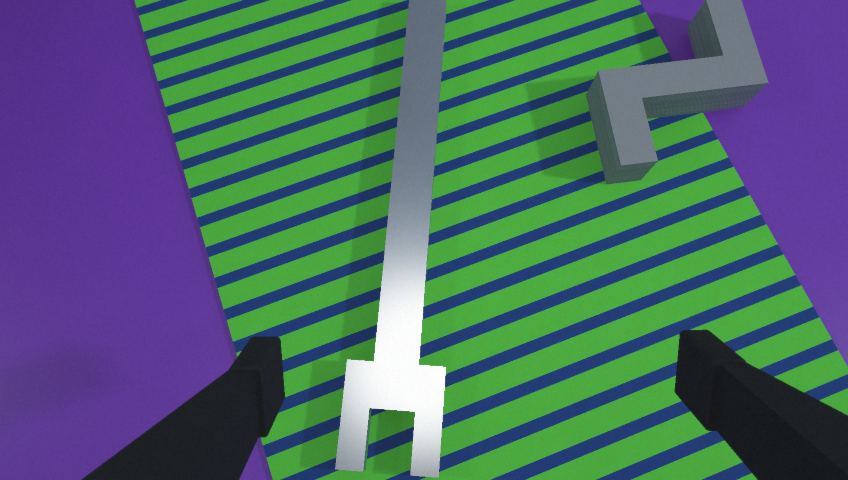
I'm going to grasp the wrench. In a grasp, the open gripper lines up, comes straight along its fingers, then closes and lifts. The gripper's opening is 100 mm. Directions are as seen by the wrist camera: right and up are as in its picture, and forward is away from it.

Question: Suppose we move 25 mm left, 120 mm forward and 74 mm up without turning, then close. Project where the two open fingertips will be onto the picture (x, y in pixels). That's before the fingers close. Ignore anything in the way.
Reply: (289, 148) and (509, 145)

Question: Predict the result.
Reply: The fingers miss it, and close on air.

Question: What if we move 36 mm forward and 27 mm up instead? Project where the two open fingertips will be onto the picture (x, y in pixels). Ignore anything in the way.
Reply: (309, 257) and (628, 252)
